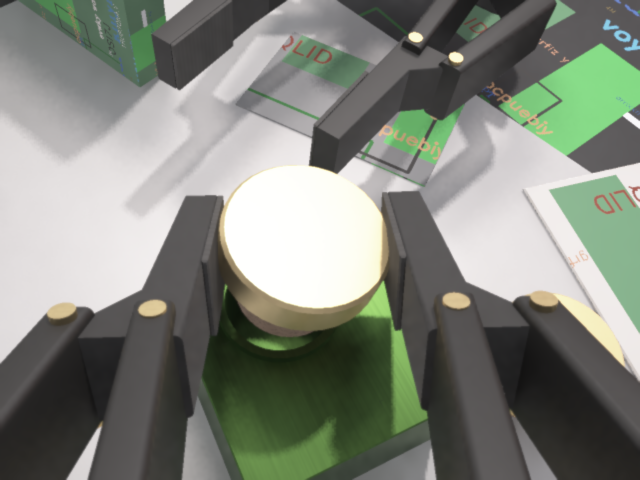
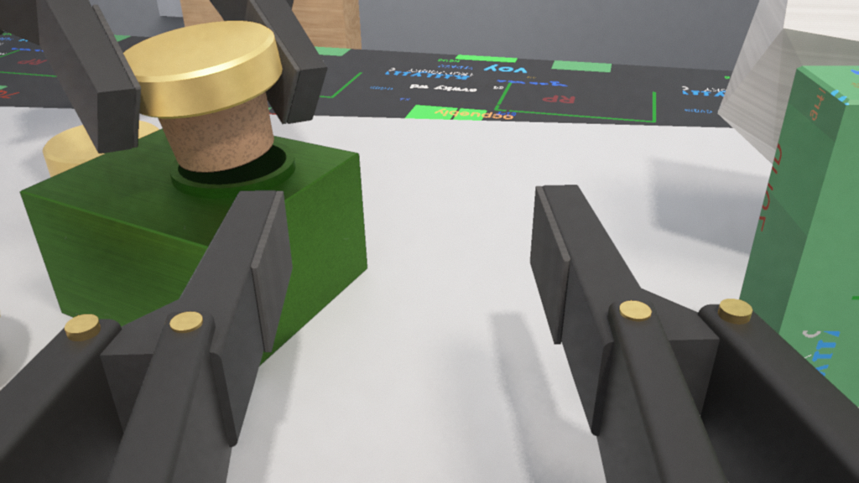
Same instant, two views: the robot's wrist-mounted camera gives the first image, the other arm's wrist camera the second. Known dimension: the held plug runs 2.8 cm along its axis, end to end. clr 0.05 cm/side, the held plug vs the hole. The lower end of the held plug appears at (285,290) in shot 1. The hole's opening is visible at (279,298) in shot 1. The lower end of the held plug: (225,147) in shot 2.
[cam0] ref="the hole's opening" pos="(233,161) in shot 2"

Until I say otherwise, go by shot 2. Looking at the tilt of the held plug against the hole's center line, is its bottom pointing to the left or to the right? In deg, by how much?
7° right
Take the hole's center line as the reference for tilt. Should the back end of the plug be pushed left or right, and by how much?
Right, 7°
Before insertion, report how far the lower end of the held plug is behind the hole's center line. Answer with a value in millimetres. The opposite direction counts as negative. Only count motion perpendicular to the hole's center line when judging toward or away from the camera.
-0.6
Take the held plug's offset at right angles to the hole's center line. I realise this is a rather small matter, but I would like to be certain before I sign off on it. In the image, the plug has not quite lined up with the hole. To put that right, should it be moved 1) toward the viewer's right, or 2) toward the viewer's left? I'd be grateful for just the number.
1
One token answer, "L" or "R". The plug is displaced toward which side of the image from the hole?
L
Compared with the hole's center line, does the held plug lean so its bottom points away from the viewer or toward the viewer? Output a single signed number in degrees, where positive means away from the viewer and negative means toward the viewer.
3
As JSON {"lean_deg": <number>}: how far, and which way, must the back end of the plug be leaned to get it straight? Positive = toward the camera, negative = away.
{"lean_deg": -3}
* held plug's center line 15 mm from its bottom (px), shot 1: (297,261)
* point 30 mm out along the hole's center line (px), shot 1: (286,238)
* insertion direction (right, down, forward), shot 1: [-0.11, 0.53, 0.84]
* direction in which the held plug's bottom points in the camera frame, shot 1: [-0.23, 0.53, 0.82]
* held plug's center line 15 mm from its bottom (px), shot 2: (209,95)
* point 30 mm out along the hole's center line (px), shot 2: (214,52)
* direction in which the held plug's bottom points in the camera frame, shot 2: [0.11, 0.81, 0.57]
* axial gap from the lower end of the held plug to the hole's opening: 4.6 mm
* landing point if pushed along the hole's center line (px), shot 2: (228,163)
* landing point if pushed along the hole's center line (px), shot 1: (284,298)
